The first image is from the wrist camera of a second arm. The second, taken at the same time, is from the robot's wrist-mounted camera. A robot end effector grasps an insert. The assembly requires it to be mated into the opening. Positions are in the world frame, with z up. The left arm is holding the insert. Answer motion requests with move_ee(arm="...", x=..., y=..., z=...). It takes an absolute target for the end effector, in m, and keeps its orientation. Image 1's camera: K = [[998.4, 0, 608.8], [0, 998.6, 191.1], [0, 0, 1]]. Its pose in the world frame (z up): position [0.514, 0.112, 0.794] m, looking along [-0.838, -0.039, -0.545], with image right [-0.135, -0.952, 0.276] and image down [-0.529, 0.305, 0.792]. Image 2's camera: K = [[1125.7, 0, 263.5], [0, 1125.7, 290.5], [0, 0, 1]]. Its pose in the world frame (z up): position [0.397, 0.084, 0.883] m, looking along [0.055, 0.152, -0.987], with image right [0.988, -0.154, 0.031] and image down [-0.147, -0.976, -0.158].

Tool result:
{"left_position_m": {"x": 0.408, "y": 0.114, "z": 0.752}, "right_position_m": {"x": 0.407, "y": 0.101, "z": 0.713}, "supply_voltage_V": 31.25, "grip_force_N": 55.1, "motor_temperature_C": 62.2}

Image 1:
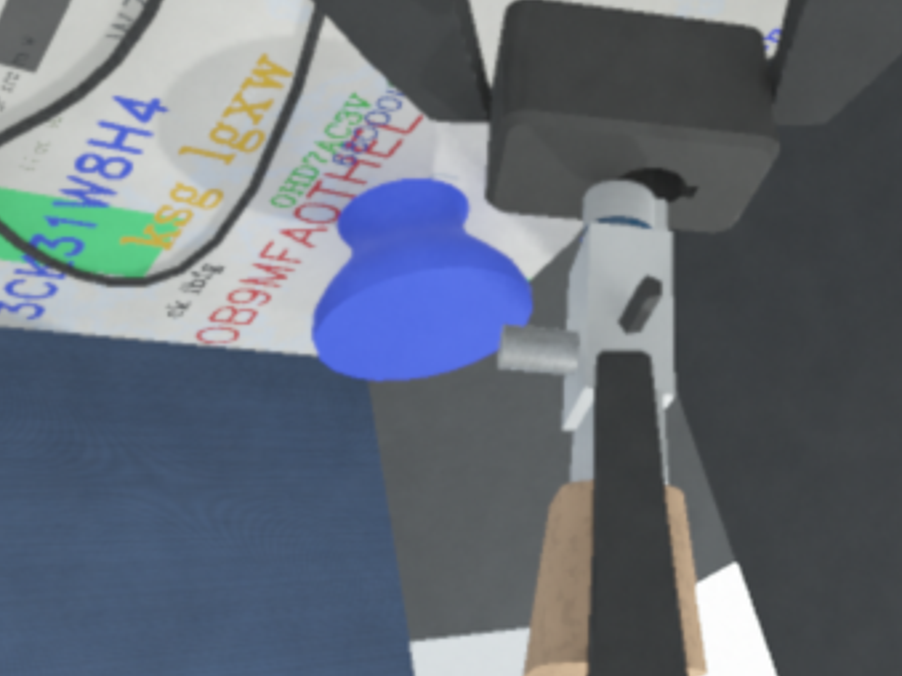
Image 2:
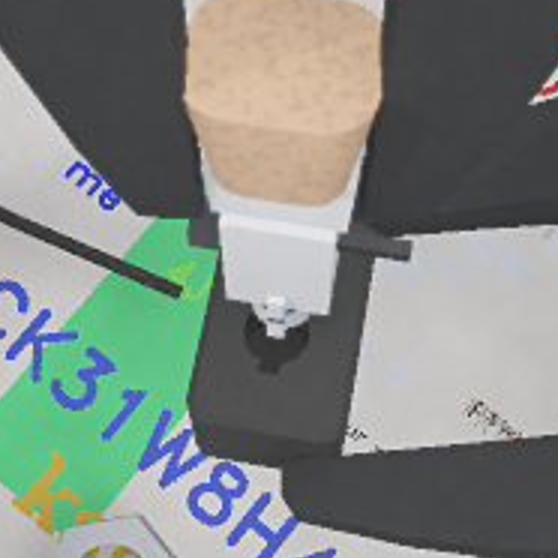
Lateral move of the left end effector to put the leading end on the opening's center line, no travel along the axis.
move_ee(arm="left", x=0.406, y=0.110, z=0.753)
